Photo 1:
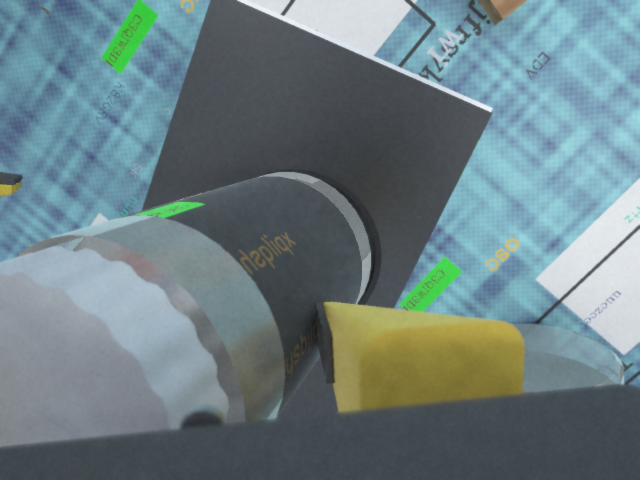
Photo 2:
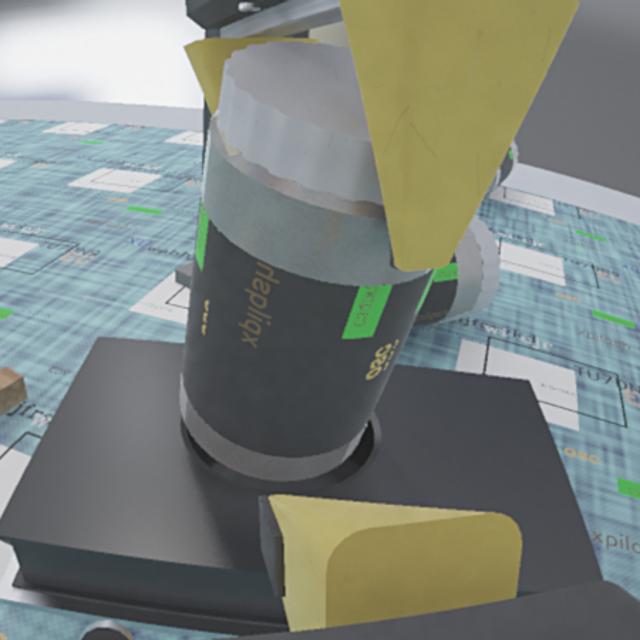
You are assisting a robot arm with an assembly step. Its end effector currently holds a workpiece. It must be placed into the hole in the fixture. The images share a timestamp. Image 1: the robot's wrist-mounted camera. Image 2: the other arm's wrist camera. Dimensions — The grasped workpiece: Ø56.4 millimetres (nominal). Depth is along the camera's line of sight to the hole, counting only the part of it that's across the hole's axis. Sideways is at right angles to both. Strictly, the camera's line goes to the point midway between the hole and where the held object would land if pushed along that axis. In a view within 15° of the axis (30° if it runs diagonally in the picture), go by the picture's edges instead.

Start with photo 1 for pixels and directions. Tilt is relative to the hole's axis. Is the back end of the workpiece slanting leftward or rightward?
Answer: It slants leftward.

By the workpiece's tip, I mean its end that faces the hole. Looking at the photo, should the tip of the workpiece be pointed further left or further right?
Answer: It should be pointed further left.

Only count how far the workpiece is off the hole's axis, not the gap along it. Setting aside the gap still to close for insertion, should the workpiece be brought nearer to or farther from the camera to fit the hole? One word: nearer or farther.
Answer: farther

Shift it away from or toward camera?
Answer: Away

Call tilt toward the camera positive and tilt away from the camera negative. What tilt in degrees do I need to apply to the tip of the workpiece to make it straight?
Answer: -9°

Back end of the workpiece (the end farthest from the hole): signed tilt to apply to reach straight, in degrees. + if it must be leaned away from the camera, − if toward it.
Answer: -9°

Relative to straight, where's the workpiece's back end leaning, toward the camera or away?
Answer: It's leaning away from the camera.
